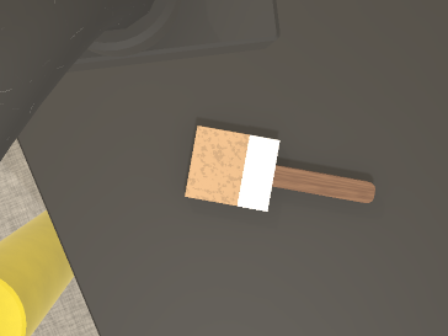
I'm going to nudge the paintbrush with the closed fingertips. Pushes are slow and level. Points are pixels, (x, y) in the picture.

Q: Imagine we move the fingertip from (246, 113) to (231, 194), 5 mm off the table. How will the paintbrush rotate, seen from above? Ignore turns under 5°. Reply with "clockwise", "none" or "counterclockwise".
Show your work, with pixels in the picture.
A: In the picture, it goes mostly down.
The center of mass is at (261, 173).
The push's line passes left of the center of mass.
Pushing down, left of the center of mass, turns it counterclockwise.
Answer: counterclockwise
